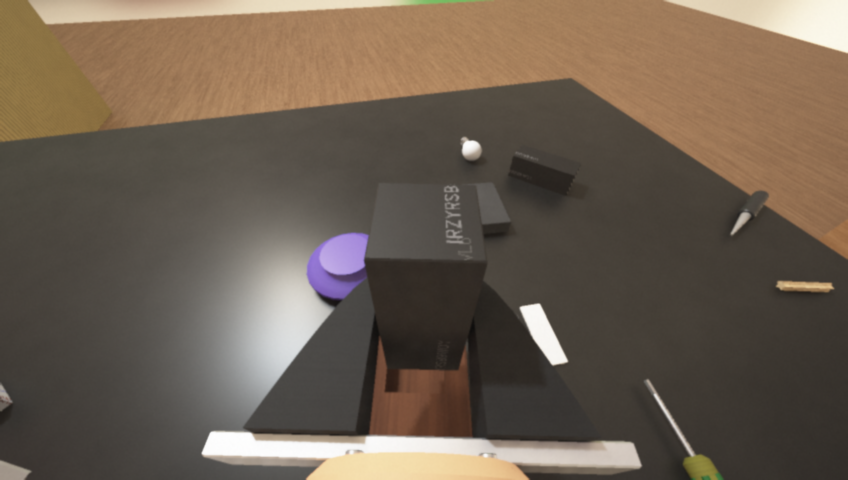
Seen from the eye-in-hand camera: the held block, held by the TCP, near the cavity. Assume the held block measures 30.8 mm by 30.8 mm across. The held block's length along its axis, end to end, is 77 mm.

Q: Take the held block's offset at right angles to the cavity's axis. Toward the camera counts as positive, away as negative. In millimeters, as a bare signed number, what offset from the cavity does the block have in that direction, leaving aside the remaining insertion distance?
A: 1.4

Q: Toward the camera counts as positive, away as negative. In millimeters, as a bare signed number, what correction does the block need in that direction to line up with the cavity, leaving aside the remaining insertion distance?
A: -1.4

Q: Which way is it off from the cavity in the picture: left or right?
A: Right

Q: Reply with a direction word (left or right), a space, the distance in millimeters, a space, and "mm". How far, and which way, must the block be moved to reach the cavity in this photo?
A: left 3.6 mm

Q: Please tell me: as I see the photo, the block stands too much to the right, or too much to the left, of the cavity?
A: Too much to the right
